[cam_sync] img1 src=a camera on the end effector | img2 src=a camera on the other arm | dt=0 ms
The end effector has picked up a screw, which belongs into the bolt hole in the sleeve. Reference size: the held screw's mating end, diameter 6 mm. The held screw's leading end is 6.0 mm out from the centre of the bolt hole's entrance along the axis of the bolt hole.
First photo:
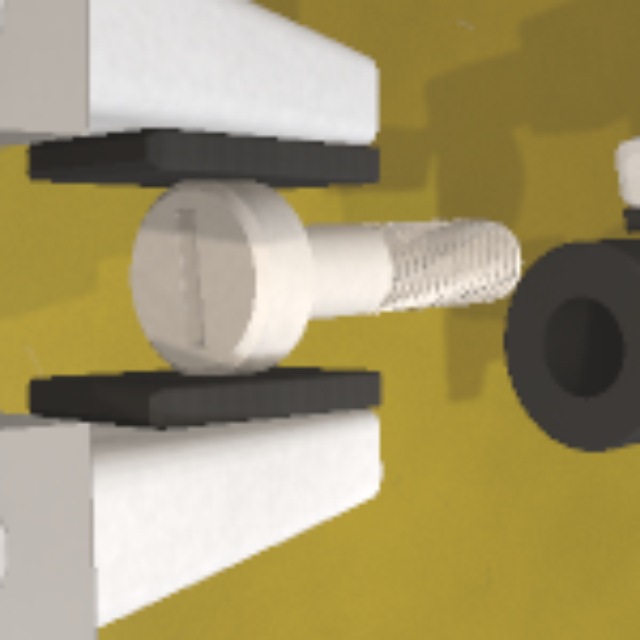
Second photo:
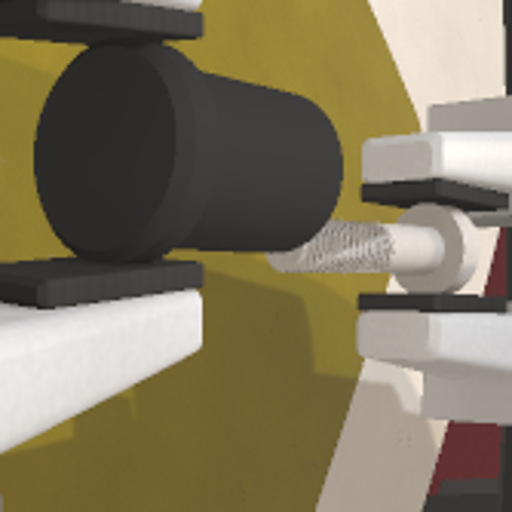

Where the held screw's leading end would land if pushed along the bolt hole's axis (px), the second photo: (247, 242)

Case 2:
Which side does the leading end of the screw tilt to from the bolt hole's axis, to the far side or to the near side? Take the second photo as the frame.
Far side

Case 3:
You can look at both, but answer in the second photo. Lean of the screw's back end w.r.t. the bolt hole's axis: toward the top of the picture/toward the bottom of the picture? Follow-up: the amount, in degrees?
1 deg up
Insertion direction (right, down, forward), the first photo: [0.69, -0.04, 0.72]
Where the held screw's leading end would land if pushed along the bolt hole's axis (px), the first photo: (540, 257)
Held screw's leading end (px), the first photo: (489, 260)
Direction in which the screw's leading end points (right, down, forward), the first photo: [0.62, -0.03, 0.79]
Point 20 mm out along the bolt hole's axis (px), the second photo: (383, 187)

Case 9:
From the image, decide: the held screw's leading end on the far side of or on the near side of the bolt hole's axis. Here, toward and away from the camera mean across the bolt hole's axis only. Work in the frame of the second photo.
Far side

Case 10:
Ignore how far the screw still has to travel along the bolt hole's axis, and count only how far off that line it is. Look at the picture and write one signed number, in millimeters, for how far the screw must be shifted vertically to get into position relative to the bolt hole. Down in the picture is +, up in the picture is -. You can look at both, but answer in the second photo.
-7 mm

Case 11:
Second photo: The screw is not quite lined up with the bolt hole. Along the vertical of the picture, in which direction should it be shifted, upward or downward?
Upward
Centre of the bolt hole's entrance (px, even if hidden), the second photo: (278, 172)
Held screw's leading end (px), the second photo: (283, 244)
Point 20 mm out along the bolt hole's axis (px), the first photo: (397, 373)
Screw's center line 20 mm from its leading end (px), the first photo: (307, 272)
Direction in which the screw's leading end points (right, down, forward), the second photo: [-0.73, -0.09, -0.67]
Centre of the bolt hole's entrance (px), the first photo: (582, 347)
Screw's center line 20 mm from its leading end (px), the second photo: (396, 249)

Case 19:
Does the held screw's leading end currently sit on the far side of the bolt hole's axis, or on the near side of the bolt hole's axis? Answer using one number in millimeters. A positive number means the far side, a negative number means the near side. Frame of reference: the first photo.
3

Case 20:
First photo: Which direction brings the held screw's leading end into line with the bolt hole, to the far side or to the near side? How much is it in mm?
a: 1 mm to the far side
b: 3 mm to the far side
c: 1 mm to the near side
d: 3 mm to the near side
d

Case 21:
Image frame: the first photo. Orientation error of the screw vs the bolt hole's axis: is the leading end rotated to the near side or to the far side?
Far side
